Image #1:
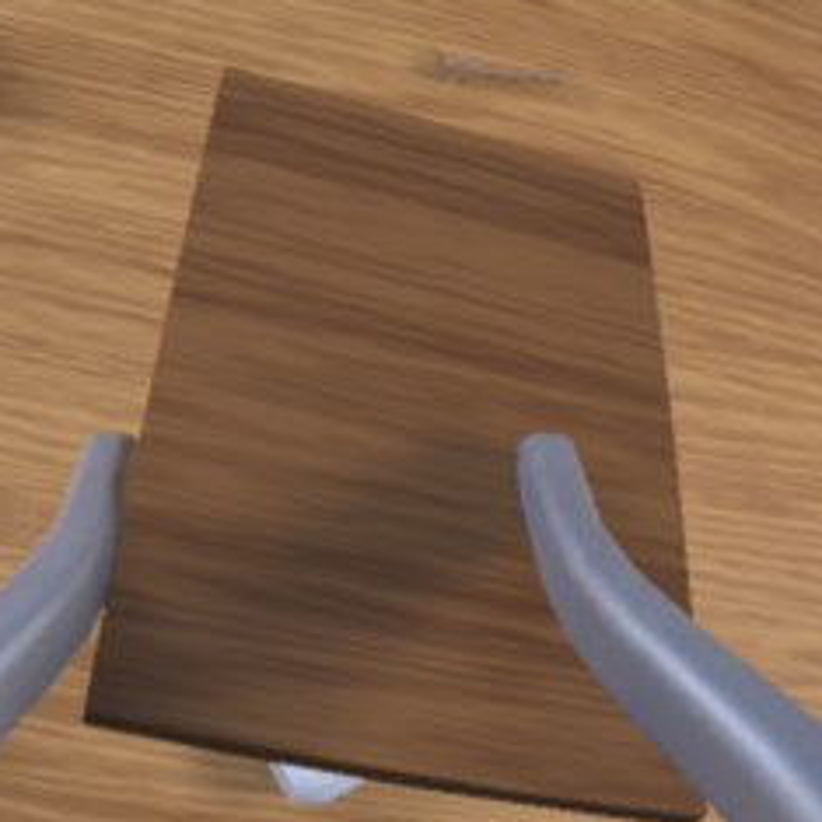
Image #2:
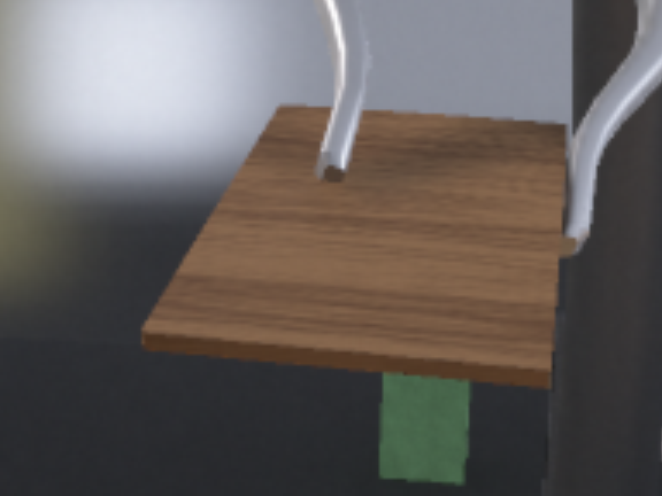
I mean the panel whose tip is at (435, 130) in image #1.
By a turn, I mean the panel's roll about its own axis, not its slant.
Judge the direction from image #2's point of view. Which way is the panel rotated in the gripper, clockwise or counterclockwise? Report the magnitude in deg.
15° counterclockwise
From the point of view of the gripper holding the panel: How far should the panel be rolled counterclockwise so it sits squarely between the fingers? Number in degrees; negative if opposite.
15
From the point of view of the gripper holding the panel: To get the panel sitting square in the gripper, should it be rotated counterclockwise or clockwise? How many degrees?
15° counterclockwise
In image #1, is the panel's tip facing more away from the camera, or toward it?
Away
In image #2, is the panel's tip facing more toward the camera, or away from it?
Toward
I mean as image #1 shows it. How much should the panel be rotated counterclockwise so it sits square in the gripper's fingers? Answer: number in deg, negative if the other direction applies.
15
